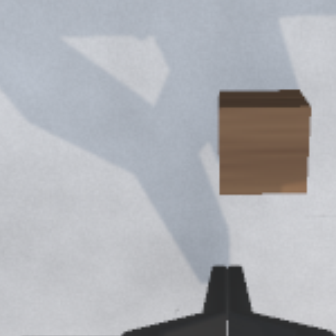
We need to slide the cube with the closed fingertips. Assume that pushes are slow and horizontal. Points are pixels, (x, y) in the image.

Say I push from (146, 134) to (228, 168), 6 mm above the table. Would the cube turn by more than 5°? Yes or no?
Yes
